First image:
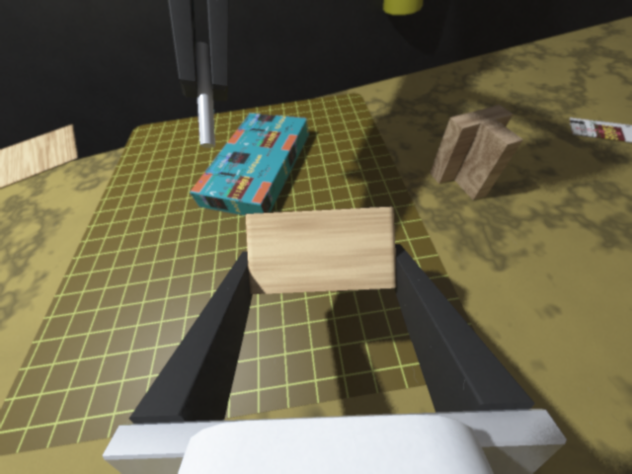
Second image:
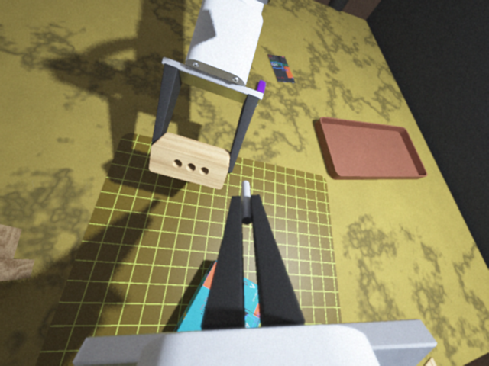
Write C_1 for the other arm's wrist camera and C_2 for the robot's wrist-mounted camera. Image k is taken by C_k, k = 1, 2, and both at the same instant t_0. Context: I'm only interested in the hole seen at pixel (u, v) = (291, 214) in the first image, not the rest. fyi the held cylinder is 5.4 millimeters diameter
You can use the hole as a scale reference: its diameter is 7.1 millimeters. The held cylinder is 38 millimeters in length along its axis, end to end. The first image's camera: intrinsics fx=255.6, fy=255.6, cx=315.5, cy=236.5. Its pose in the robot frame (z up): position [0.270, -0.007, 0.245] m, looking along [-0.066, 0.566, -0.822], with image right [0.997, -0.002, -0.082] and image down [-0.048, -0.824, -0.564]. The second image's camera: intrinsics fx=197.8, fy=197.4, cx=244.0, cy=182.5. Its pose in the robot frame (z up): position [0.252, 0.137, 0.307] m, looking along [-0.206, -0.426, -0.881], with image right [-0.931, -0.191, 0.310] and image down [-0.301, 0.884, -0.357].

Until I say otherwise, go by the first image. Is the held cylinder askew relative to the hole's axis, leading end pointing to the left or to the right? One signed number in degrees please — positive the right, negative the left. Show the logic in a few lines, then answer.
Leading end at x=208, y=145
30 mm back along its center line: x=203, y=68
If it were straight, that would be at x=203, y=68
The difference has a component of 0.4 px to the right
At about 2.77 px/mm, that's 0.4 / 2.77 = 0.1 mm
Its back end leans asin(0.1 / 30) = 0° that way
=> 0

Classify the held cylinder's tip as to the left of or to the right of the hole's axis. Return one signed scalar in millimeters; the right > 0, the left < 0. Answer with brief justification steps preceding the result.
Leading end at x=208, y=145, hole at x=291, y=214
Gap along the axis ≈ 27.4 mm
Pushed straight in, it lands at x=212, y=215
Its miss has a component of 79.2 px to the left
Scale that way ≈ 2.45 px/mm
Offset = 79.2 / 2.45 = 32.3 mm
=> -32.3

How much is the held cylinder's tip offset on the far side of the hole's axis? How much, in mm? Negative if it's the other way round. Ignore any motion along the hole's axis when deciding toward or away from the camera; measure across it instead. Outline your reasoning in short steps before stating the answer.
The first image: leading end at x=208, y=145, hole at x=291, y=214
The second image: leading end at x=245, y=184, hole at x=204, y=171
Let g be the gap along the axis, d the offset away from the first image's camera, and s the offset to the right in the first image
s ≈ -32.3 mm
In the first image it looks 28.0 mm out along the axis: 1.0 g - 0.07 d - 0.01 s = 28.0
In the second image it looks -0.1 mm out along the axis: 0.48 g + 0.84 d + 0.26 s = -0.1
Solving: g = 27.3 mm, d = -5.7 mm
=> -5.7
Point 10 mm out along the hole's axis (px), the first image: x=290, y=191
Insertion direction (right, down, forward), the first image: [0.05, 1.00, 0.02]
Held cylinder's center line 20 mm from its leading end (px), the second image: x=246, y=201
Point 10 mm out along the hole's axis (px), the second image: x=202, y=177
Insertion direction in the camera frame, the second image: [-0.03, -0.51, 0.86]
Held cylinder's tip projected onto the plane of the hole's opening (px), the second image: x=244, y=166
